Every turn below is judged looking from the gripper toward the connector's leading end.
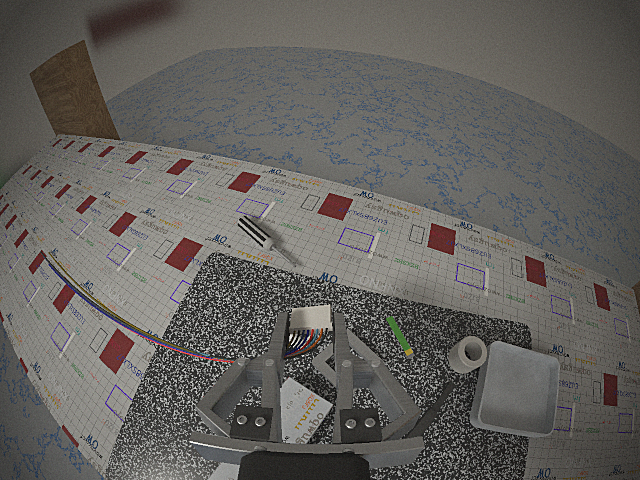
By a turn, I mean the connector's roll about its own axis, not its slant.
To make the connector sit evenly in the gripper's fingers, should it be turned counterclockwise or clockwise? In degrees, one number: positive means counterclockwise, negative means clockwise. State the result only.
-9
